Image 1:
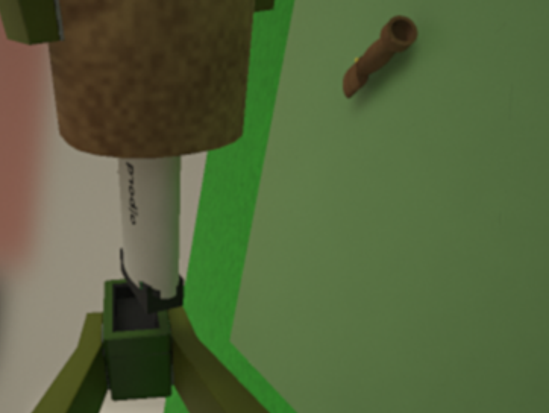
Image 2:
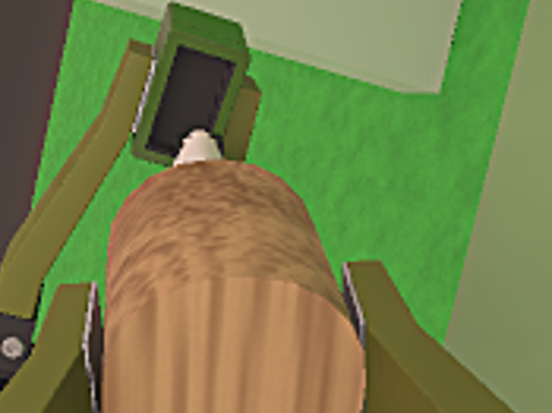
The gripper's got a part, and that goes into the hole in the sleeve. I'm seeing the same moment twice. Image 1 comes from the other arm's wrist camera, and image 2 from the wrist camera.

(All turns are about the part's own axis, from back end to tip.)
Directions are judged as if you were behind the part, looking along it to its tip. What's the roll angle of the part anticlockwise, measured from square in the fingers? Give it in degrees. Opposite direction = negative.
-6.6

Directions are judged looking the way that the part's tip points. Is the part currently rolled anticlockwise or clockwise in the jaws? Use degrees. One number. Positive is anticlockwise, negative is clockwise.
-6.6

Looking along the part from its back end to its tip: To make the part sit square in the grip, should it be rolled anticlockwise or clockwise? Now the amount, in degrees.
anticlockwise, 6.6°
